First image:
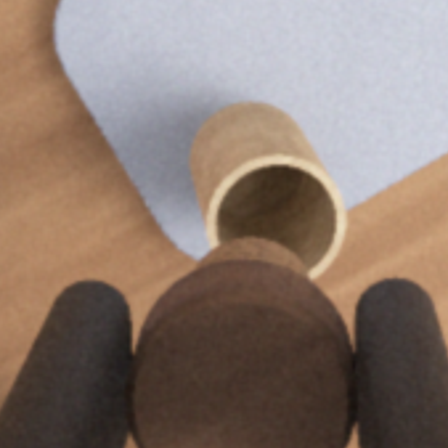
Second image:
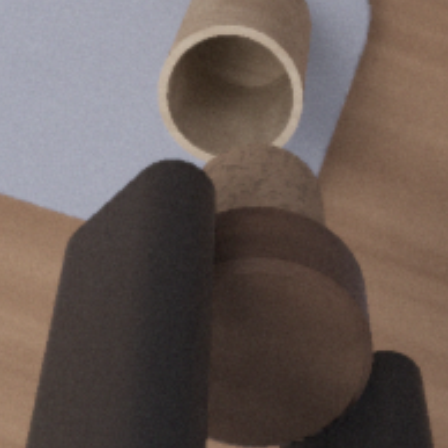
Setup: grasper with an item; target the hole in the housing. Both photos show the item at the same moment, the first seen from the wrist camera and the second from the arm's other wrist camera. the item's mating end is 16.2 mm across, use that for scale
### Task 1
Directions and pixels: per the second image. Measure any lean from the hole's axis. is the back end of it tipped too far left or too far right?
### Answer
right

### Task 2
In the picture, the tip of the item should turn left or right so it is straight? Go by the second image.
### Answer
right

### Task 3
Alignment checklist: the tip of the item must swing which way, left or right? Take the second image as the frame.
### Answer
right

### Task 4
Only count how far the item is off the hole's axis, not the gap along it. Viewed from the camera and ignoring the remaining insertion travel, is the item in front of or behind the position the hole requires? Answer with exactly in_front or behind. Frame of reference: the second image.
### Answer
behind

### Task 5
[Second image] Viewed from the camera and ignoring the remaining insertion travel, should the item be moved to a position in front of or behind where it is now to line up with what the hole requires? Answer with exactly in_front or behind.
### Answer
in_front

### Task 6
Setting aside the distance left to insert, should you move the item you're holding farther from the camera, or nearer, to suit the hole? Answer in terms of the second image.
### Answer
Nearer

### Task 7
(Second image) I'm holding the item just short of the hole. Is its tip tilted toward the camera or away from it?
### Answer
Toward the camera.

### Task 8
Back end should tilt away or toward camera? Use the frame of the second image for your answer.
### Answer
toward

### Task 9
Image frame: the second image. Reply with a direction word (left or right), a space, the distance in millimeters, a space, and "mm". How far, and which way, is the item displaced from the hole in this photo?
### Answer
right 5.9 mm

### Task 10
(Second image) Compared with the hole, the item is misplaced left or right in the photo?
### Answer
Right

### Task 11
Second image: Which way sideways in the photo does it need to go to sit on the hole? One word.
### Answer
left
